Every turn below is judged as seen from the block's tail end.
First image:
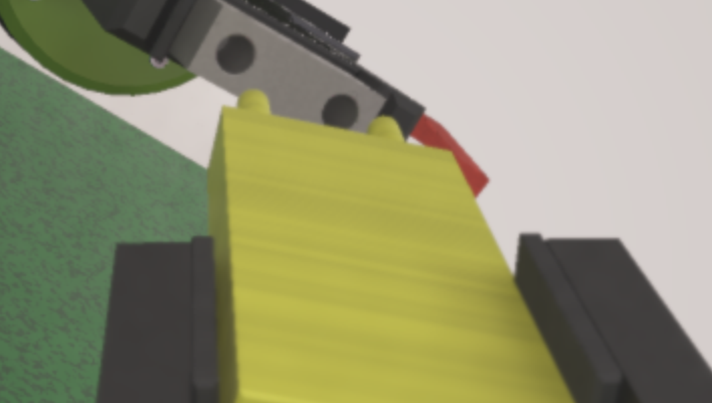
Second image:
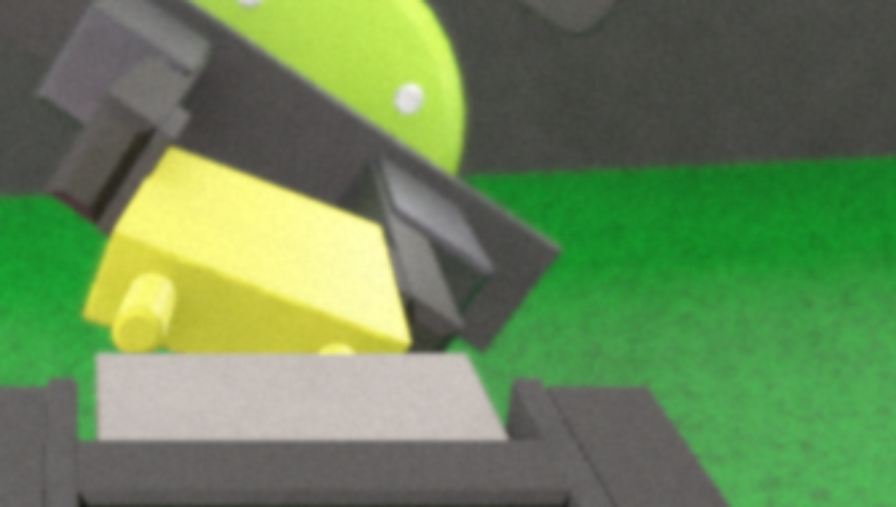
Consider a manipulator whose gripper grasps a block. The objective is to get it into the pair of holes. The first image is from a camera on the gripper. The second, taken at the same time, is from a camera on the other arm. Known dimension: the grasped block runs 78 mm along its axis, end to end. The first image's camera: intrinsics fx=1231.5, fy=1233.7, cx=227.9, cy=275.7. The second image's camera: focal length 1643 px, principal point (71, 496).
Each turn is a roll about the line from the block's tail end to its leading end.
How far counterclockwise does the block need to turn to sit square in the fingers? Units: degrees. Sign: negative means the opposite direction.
+13
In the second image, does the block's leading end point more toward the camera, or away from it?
Toward
